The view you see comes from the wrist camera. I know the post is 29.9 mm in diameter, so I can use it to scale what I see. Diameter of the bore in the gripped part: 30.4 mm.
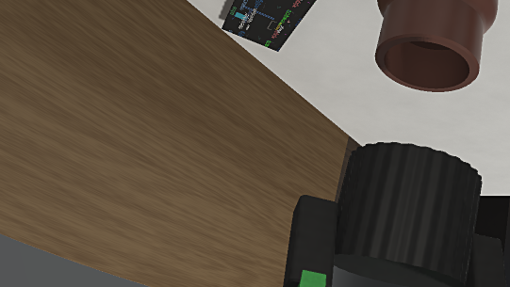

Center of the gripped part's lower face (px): (415, 172)
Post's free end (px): (426, 66)
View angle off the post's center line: 58°
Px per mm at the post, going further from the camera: 1.9
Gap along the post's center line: 31.8 mm
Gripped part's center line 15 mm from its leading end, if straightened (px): (405, 228)
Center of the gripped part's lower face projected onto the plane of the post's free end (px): (432, 67)
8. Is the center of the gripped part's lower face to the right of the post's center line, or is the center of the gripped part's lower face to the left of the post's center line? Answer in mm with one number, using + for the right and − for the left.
1.7
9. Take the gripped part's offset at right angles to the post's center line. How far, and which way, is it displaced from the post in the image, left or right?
1.7 mm right
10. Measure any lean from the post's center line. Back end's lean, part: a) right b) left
b
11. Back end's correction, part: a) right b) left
a
